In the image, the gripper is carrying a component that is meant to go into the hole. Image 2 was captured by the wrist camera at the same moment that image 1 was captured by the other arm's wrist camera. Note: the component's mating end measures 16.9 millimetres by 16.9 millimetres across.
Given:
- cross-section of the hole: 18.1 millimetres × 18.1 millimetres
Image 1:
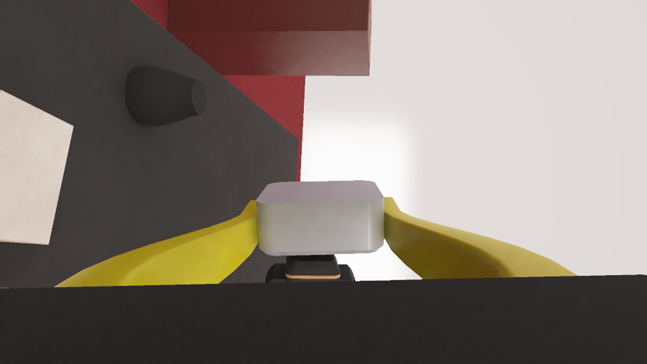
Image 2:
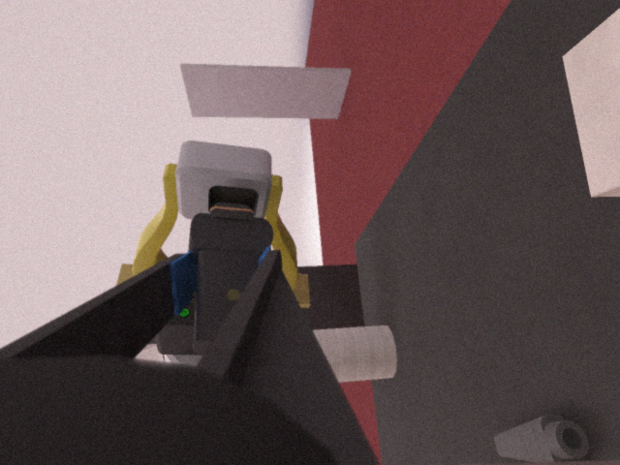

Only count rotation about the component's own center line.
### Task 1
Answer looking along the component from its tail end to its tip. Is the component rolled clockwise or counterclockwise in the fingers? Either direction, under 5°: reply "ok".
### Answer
Clockwise
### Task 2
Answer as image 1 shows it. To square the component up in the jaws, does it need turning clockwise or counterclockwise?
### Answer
Clockwise
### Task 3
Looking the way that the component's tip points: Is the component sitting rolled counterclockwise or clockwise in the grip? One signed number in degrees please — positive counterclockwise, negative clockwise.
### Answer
-19
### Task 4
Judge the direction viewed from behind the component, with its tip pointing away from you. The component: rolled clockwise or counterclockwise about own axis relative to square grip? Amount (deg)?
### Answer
Clockwise, 19°
